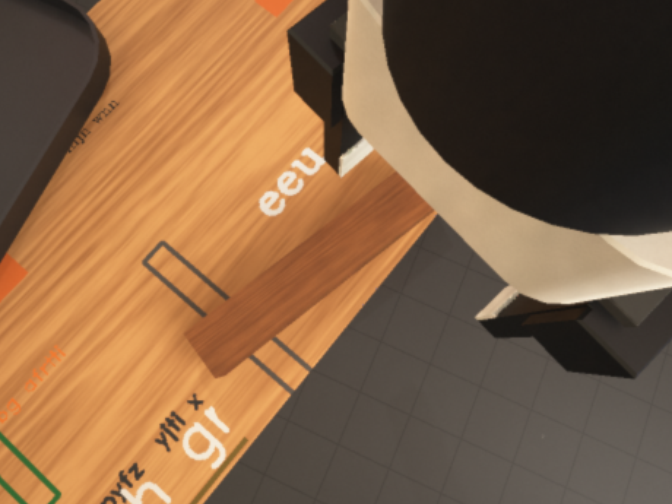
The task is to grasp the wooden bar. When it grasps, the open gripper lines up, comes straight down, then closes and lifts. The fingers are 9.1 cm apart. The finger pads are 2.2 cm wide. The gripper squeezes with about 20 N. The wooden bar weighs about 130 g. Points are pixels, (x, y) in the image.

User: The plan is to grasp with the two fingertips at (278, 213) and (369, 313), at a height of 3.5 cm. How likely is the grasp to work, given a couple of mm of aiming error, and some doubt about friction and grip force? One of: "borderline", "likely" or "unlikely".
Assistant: unlikely
